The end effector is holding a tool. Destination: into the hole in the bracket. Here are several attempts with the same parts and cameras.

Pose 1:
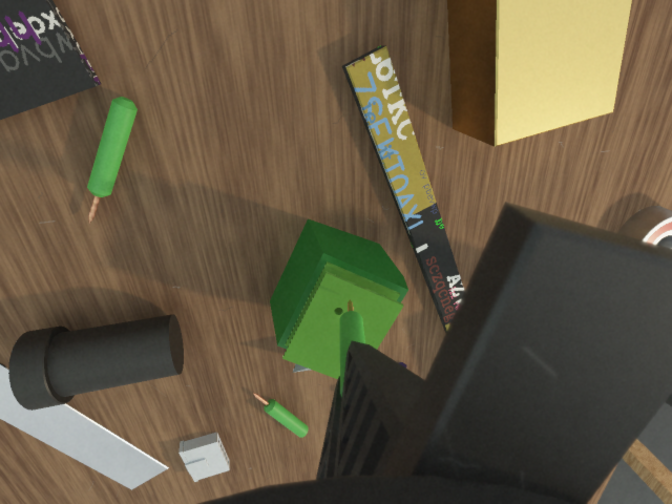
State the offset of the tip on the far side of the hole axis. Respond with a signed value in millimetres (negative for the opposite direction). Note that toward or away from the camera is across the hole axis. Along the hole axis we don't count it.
-5.4

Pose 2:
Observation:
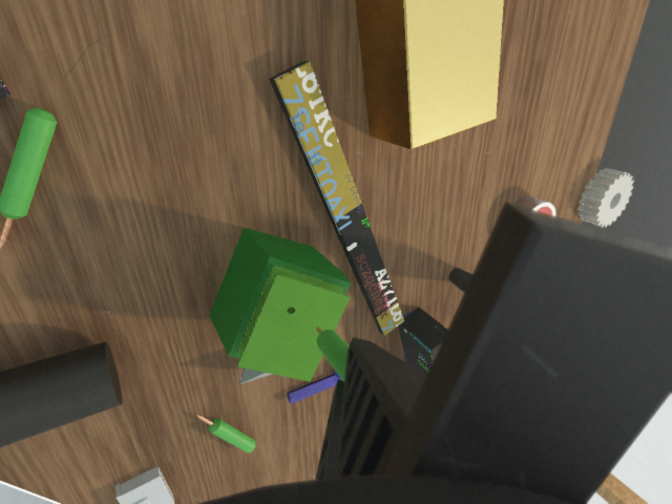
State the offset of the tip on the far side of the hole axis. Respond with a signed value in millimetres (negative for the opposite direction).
4.0

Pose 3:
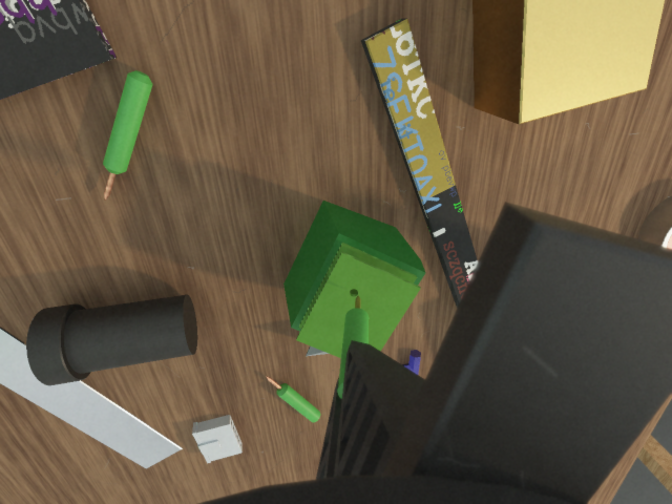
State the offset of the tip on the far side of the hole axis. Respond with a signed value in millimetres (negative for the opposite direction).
0.4

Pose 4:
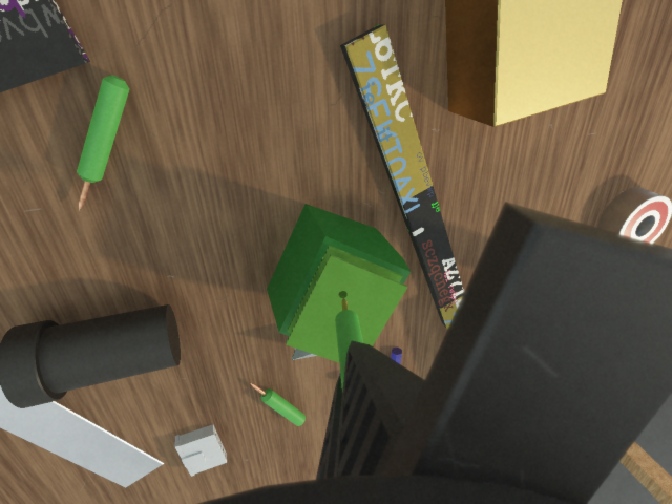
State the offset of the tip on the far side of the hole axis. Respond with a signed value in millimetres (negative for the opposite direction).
0.0

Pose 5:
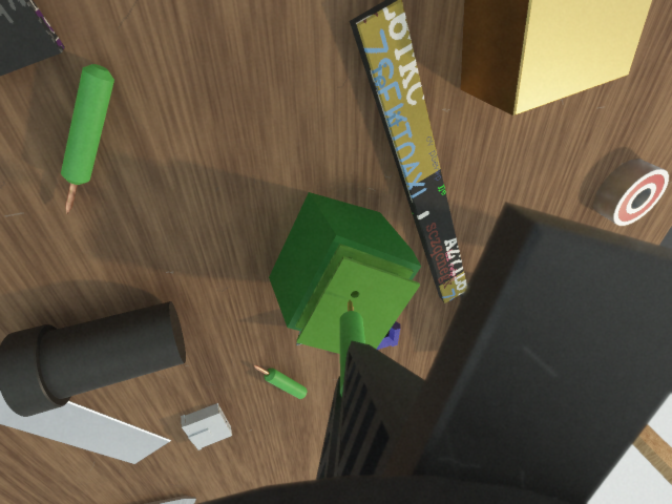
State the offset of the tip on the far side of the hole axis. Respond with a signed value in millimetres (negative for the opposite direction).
1.7

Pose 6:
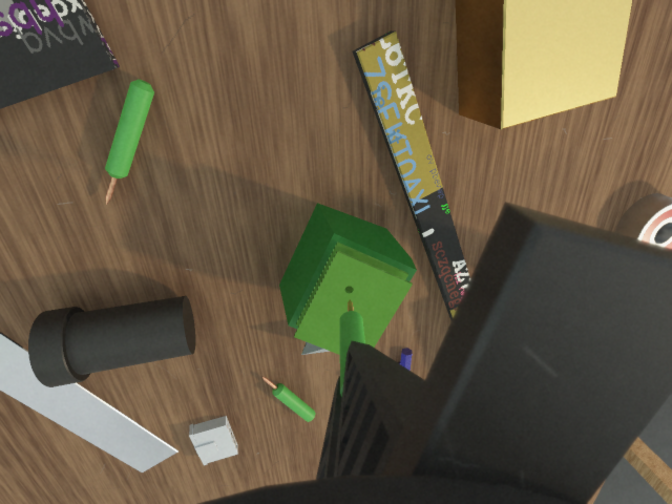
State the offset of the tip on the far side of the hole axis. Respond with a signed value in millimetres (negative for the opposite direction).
0.0

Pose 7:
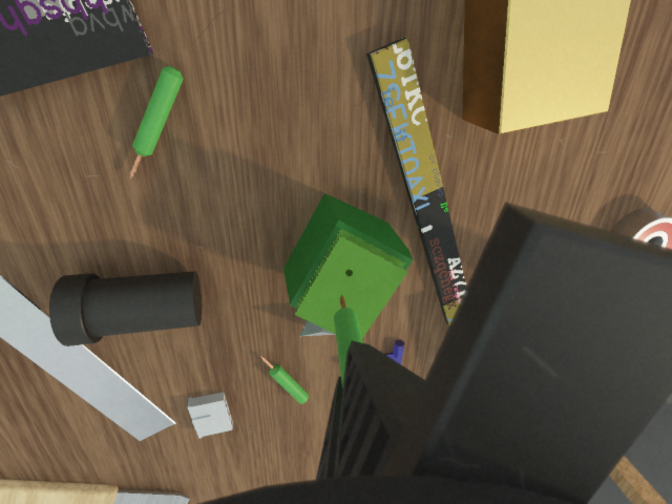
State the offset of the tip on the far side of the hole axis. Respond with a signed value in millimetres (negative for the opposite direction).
-1.0

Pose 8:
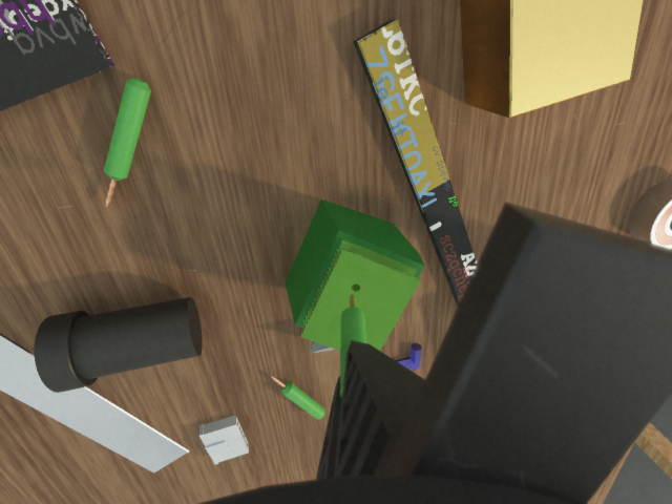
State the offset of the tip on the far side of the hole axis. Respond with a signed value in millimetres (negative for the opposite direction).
-0.3
